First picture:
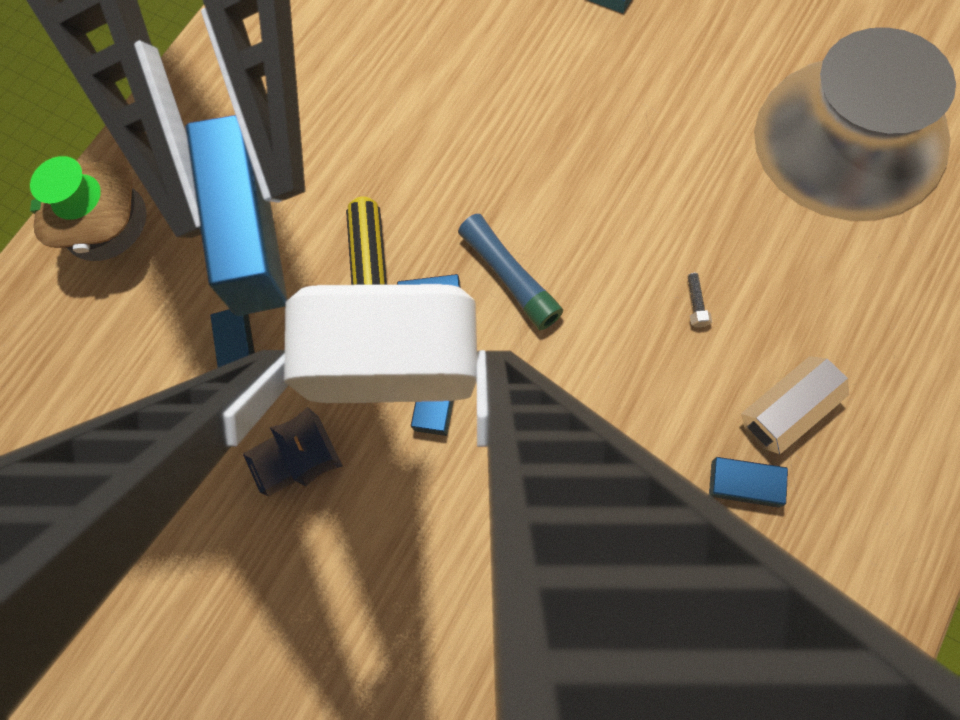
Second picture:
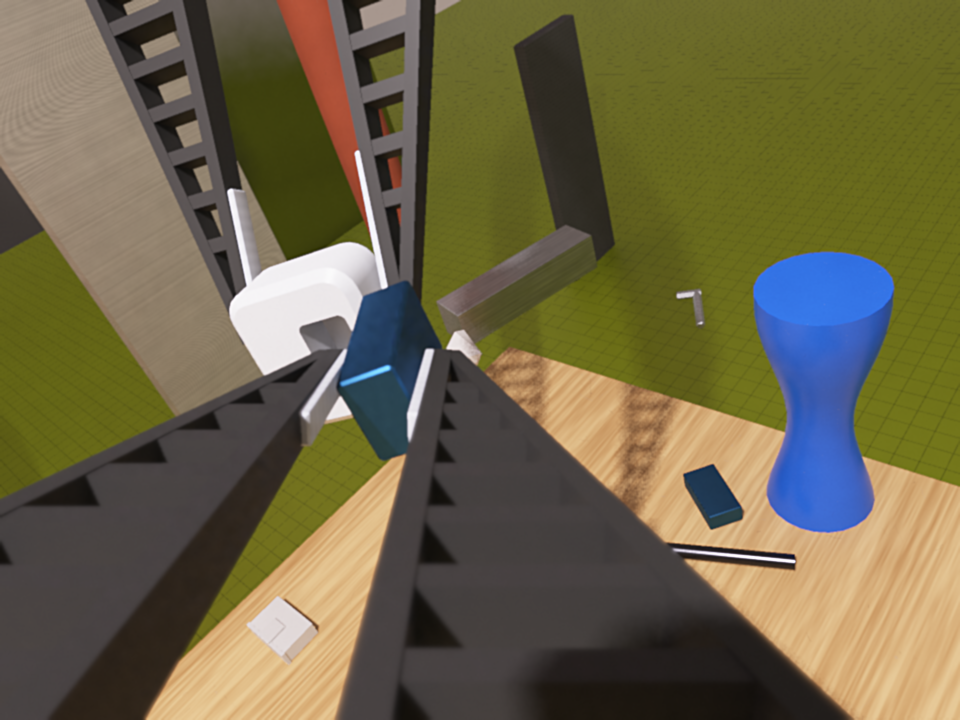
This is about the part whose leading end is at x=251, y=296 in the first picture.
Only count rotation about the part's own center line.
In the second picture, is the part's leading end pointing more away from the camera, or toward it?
away

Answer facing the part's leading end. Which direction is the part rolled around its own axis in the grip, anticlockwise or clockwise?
clockwise

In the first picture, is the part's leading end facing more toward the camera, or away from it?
toward

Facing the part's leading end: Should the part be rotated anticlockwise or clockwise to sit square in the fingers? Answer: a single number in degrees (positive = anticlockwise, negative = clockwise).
22.1

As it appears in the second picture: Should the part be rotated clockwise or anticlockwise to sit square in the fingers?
clockwise

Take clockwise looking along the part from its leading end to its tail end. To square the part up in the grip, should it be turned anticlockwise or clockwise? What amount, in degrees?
22.1 degrees anticlockwise
